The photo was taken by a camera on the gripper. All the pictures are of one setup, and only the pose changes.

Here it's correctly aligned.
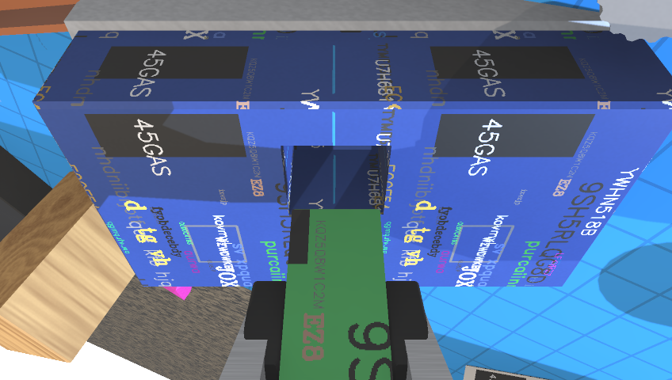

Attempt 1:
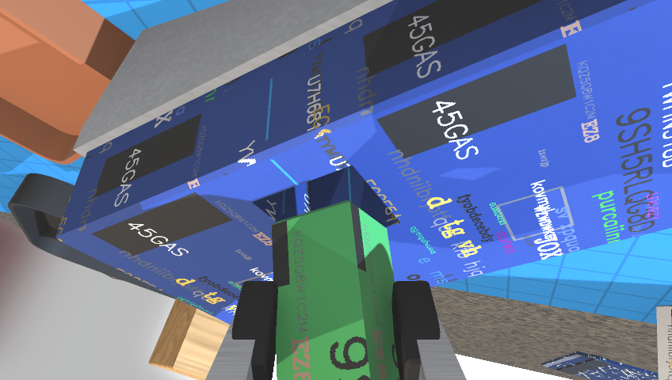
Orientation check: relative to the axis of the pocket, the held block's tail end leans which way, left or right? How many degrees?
Right, 4°

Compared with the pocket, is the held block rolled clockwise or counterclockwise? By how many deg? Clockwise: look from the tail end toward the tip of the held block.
0°

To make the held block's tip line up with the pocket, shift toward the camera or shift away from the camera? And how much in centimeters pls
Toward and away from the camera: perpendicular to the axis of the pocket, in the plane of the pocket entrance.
Away, 0.33 cm

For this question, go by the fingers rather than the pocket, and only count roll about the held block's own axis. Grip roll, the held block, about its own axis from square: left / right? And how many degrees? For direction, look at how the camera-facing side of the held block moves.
Left, 28°

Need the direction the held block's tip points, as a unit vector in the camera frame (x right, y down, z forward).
[-0.09, -0.89, 0.44]

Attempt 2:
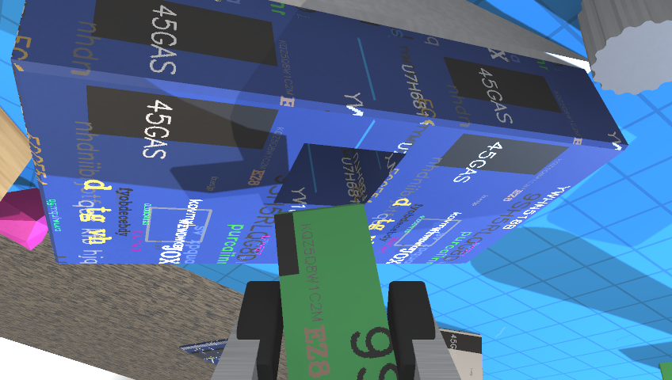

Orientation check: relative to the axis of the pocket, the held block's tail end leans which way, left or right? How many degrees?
Left, 1°

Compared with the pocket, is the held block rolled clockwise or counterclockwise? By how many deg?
Counterclockwise, 21°

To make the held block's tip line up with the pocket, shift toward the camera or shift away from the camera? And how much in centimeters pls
Away, 0.32 cm

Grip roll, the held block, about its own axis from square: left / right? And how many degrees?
Right, 1°

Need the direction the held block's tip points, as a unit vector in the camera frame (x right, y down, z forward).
[-0.14, -0.84, 0.53]

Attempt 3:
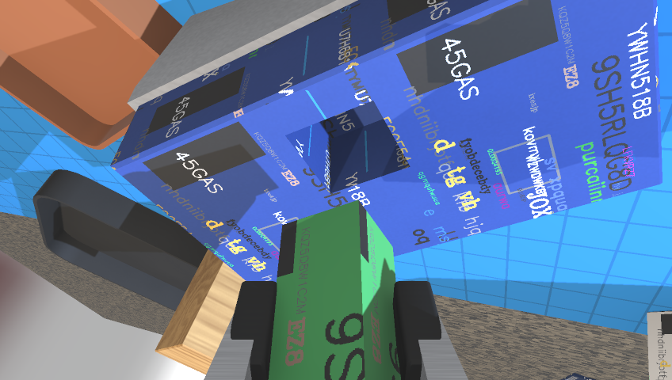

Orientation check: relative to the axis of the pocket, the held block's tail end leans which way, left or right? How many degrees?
Right, 1°

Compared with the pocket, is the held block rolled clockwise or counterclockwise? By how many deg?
0°

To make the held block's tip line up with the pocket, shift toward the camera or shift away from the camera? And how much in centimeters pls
Away, 0.12 cm

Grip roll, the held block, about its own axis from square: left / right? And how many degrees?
Left, 27°

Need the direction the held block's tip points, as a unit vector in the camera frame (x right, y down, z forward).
[0.01, -0.74, 0.68]

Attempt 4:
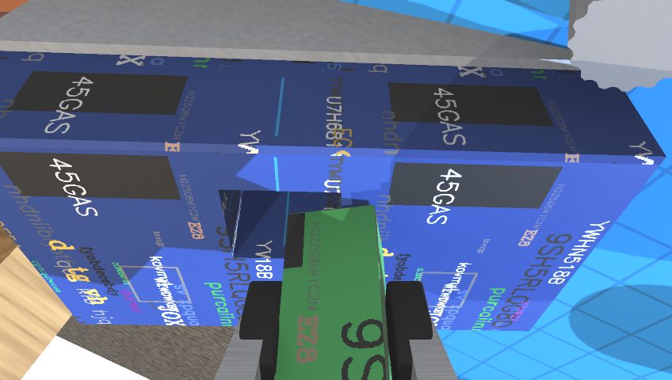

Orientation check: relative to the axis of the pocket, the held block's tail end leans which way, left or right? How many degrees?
0°

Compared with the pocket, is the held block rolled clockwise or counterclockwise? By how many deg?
Counterclockwise, 12°

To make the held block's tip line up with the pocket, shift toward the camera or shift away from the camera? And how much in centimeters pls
Toward, 0.04 cm

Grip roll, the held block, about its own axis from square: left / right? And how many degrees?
Left, 10°

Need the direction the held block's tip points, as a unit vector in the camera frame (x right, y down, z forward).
[0.00, -0.75, 0.66]

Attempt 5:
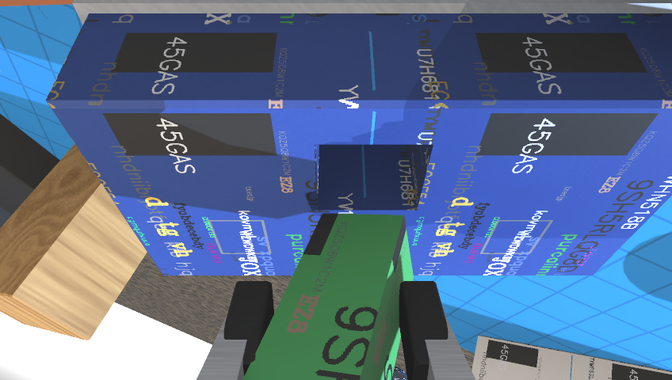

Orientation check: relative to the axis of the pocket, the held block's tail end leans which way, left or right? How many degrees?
Left, 15°

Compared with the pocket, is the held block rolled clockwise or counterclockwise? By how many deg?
Counterclockwise, 14°

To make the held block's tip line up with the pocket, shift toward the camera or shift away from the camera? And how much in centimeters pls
Toward, 0.64 cm

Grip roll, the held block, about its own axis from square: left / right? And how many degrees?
Left, 12°

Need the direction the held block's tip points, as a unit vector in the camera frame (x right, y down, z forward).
[0.28, -0.59, 0.76]

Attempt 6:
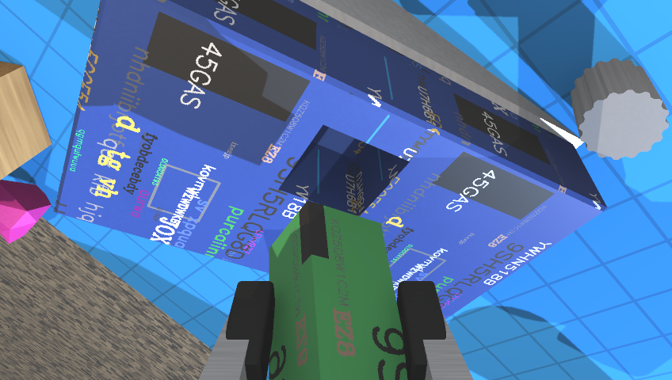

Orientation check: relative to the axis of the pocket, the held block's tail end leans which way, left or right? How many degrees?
Right, 4°

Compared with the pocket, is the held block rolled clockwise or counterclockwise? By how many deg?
Clockwise, 1°

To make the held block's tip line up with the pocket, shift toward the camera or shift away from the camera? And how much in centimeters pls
Away, 0.28 cm

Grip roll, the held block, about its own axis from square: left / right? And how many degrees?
Right, 31°

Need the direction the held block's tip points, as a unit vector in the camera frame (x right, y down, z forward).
[-0.09, -0.74, 0.67]

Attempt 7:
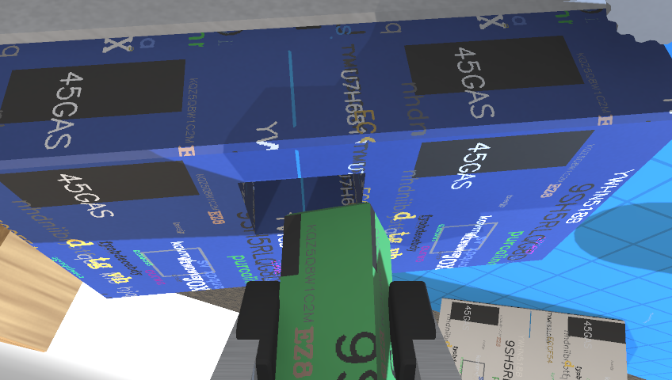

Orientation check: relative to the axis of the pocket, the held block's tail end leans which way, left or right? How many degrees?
Left, 6°

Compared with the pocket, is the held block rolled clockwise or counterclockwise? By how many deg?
Counterclockwise, 18°

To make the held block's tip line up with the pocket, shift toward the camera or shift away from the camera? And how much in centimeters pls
Toward, 0.25 cm

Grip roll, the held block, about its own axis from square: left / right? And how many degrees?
Left, 18°

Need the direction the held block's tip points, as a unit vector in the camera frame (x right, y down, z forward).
[0.00, -0.85, 0.52]
